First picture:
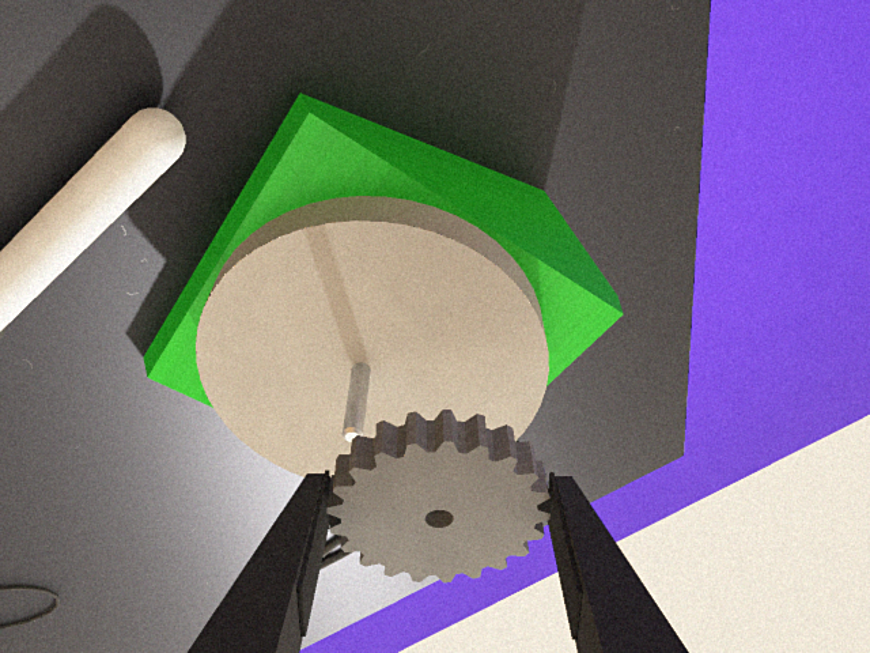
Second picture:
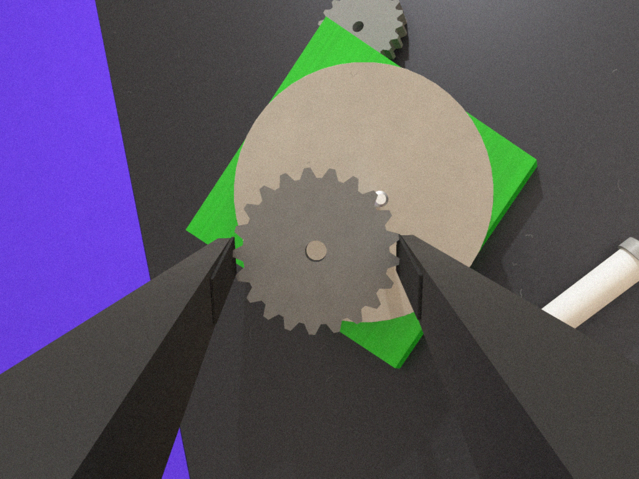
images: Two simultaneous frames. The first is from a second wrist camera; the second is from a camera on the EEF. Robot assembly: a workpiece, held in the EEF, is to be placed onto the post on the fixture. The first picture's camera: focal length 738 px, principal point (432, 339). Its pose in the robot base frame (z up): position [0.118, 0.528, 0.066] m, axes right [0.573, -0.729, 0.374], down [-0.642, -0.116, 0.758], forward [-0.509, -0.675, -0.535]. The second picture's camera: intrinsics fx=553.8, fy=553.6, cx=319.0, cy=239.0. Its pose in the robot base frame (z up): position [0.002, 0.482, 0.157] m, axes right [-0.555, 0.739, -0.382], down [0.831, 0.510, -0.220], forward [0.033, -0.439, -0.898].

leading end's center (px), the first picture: (438, 486)
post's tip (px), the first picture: (352, 437)
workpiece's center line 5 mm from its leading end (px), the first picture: (438, 503)
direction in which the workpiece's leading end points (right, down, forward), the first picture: [-0.02, -0.63, 0.78]
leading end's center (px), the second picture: (316, 249)
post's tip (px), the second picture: (380, 198)
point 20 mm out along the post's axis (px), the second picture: (387, 197)
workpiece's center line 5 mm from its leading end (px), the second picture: (316, 250)
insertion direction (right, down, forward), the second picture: [-0.01, -0.04, 1.00]
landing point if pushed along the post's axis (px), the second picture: (316, 244)
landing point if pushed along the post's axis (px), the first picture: (438, 394)

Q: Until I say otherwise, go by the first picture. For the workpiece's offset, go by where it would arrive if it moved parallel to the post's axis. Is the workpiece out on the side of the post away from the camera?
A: No

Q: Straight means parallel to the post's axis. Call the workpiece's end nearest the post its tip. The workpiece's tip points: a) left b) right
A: a

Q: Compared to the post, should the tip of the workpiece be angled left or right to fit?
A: Right.

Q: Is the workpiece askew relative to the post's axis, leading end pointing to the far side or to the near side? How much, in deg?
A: 0.7° to the near side

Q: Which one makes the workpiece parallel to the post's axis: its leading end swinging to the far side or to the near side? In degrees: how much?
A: 0.7° to the far side

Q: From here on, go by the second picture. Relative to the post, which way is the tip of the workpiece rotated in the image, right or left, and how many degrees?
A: Right, 1.6 degrees

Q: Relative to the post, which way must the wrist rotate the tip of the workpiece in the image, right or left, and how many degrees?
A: Left, 1.6 degrees

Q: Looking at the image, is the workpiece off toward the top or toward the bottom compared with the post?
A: It's off toward the bottom of the image.

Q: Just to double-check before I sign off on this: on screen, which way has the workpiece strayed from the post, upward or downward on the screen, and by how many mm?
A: Downward, 16.8 mm
